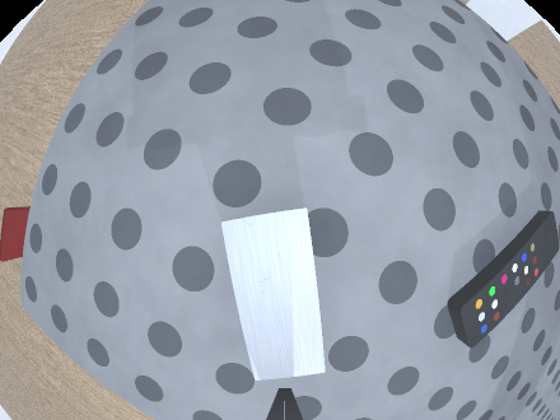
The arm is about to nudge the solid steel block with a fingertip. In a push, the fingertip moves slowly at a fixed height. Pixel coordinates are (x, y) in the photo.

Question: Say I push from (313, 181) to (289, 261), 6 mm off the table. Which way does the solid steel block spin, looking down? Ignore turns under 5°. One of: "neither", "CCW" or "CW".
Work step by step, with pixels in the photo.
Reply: In the photo, it goes mostly down.
The center of mass is at (278, 298).
The push's line passes through the center of mass.
Pushing down, through the center of mass, slides it with almost no turn.
Answer: neither
